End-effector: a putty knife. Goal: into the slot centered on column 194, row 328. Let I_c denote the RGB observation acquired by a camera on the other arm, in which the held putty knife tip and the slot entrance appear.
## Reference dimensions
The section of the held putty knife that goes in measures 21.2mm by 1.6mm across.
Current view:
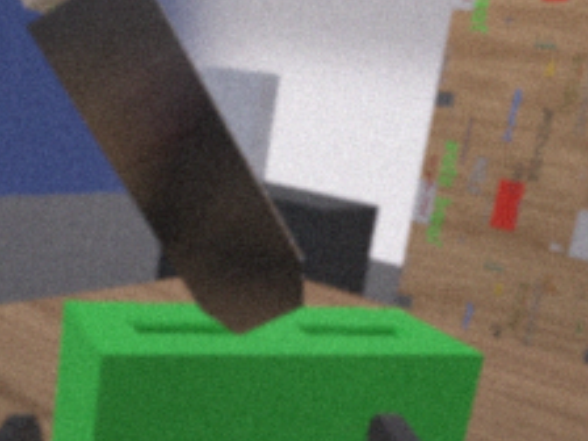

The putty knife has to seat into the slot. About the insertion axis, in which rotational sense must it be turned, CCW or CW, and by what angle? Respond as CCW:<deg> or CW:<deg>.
CCW:29

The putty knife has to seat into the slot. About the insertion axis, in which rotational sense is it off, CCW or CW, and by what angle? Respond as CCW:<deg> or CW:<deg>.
CW:29

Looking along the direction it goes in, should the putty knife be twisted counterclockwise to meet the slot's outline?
Yes.

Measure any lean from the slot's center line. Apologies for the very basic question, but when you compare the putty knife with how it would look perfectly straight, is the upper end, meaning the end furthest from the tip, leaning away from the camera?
No

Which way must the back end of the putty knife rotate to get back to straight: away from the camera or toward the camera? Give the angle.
Away from the camera, 10°

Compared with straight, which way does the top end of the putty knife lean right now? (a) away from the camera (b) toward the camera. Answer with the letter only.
b

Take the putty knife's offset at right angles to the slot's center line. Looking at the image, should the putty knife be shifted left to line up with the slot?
Yes

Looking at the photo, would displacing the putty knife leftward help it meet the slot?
Yes

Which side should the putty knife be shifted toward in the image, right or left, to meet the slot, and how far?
Left, 15 mm

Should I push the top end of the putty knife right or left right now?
Right

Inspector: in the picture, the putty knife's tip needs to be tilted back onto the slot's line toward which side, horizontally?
Left

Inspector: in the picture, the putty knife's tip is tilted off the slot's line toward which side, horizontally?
Right

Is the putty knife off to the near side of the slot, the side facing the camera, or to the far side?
near

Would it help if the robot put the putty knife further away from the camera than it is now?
Yes
